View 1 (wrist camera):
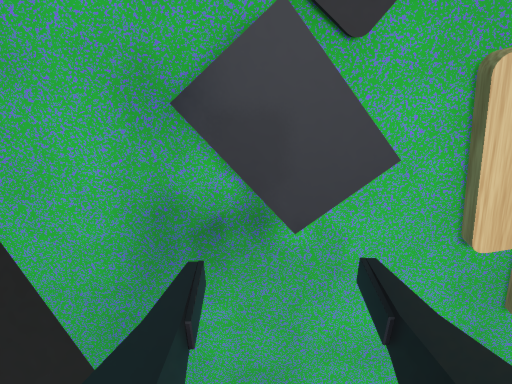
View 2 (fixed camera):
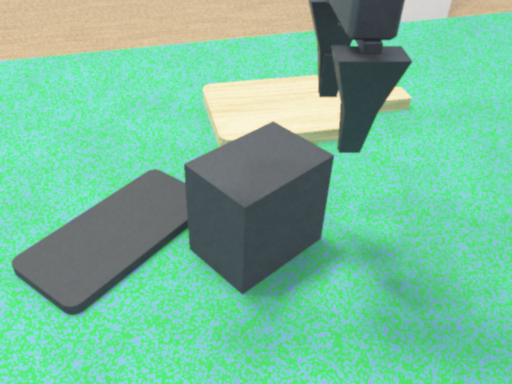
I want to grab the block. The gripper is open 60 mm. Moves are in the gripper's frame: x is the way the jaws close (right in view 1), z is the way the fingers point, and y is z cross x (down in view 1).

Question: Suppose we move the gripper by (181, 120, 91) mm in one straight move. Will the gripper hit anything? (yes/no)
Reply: no

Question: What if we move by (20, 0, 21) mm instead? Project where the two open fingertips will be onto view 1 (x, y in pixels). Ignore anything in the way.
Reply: (254, 240) and (387, 237)

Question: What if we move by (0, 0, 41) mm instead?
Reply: (215, 218) and (334, 216)
